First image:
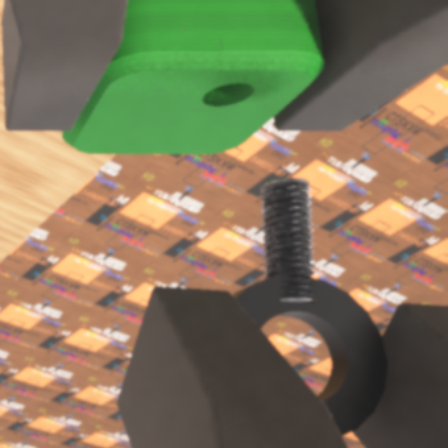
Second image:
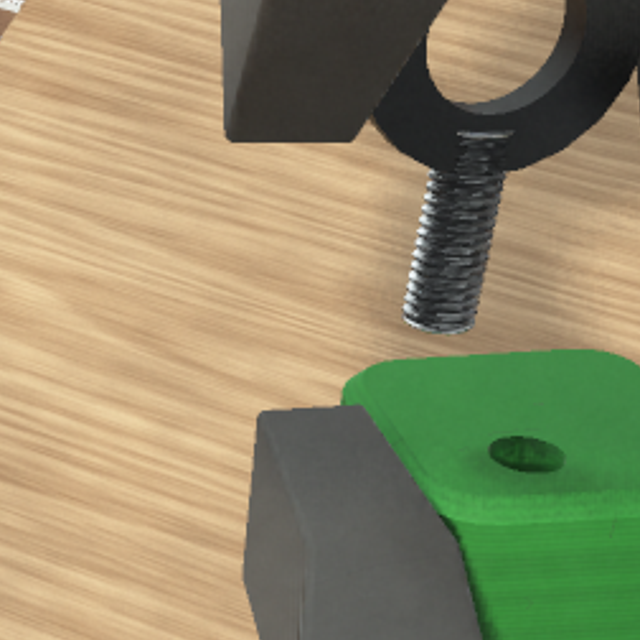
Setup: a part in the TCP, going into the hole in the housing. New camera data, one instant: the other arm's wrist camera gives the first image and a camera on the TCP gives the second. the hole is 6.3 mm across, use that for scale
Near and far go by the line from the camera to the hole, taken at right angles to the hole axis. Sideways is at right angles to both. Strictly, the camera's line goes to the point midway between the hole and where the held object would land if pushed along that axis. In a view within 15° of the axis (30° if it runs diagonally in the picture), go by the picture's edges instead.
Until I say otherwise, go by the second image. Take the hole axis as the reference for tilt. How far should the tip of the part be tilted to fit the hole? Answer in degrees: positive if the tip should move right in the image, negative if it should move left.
+1.5°

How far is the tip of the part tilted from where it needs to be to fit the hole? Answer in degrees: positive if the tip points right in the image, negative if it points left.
-1.5°

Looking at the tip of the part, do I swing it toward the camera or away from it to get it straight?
Away

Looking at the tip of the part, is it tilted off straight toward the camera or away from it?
Toward
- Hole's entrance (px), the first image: (227, 95)
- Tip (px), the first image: (285, 184)
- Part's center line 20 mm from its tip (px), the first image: (291, 329)
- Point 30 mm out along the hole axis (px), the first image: (252, 312)
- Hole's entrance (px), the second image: (526, 454)
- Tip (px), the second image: (437, 322)
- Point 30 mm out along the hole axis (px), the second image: (601, 109)
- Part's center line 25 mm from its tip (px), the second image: (499, 14)
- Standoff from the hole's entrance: 11 mm
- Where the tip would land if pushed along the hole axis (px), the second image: (417, 439)
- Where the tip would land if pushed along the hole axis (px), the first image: (275, 108)
